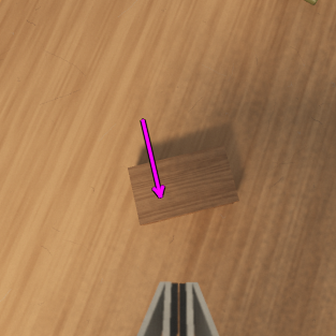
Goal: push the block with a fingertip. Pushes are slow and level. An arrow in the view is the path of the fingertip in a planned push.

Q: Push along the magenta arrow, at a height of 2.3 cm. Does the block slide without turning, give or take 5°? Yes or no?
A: No
